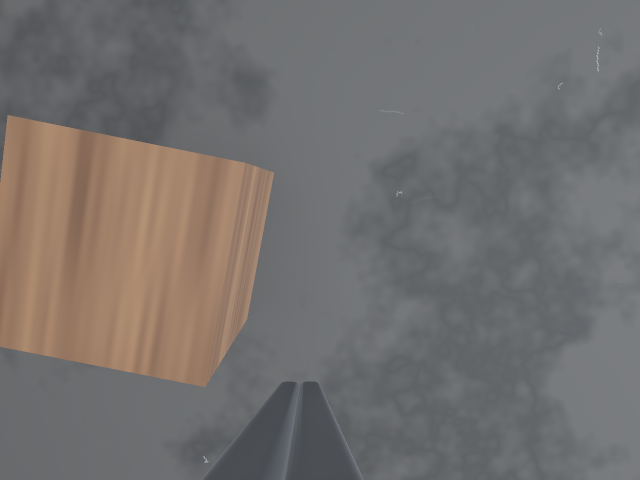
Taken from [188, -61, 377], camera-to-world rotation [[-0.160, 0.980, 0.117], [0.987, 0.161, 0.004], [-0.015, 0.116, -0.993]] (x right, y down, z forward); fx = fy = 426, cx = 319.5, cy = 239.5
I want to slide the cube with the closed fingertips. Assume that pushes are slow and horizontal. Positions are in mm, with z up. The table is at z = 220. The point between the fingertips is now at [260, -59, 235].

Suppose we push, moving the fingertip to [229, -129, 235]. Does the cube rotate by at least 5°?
Yes.
